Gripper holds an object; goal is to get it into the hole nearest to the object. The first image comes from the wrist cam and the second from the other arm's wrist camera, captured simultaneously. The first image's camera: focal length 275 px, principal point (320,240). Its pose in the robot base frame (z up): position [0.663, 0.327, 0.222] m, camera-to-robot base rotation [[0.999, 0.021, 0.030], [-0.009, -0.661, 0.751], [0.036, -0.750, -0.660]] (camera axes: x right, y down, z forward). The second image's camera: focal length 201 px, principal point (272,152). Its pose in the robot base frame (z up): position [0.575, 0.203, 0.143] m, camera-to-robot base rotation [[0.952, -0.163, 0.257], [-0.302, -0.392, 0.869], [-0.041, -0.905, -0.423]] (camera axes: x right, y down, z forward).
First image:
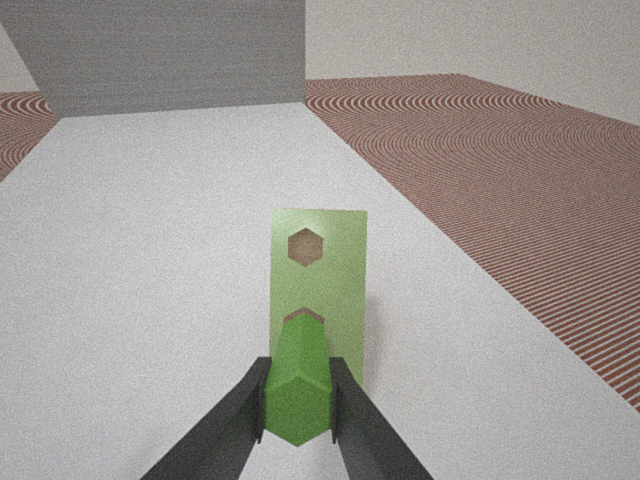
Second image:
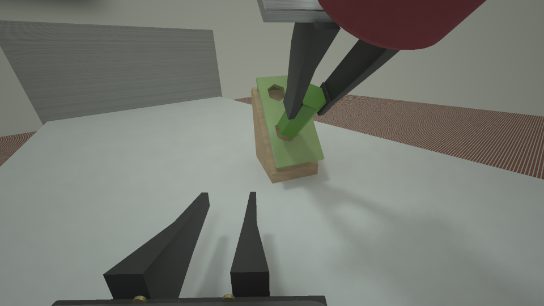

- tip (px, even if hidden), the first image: (303,335)
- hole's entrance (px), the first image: (303,330)
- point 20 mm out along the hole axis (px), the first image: (302,343)
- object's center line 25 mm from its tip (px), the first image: (302,353)
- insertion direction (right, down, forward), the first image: [-0.03, -0.03, 1.00]
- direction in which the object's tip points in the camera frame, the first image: [-0.03, -0.03, 1.00]
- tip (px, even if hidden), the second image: (288,127)
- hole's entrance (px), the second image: (286,130)
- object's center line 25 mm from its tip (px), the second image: (295,118)
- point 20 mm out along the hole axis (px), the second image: (291,123)
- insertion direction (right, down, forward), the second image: [-0.21, 0.27, 0.94]
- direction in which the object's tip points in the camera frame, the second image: [-0.21, 0.27, 0.94]
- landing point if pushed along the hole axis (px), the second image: (286,130)
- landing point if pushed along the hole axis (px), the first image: (303,330)
